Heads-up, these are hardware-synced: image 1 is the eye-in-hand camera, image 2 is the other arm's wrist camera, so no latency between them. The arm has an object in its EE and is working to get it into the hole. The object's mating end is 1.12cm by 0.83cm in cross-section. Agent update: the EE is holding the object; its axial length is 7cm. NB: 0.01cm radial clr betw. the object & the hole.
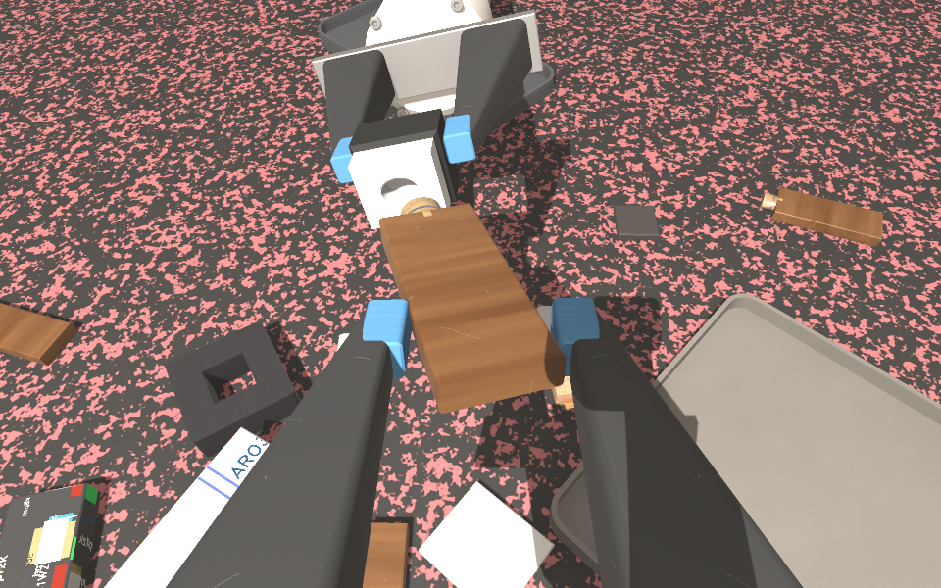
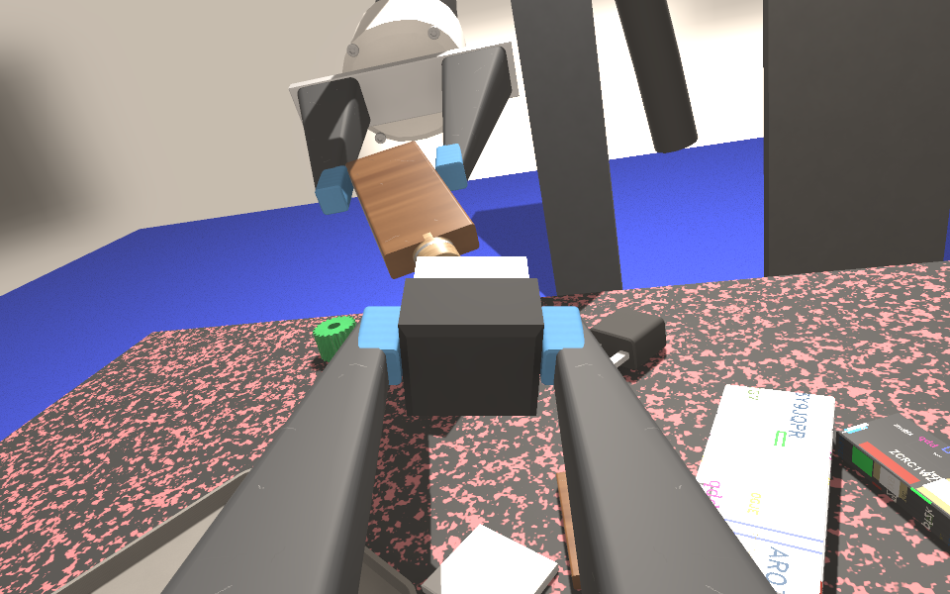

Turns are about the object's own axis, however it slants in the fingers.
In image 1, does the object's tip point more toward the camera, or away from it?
Away

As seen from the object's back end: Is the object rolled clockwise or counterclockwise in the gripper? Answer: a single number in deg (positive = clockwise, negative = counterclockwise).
0.1

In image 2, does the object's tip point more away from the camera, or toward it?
Toward
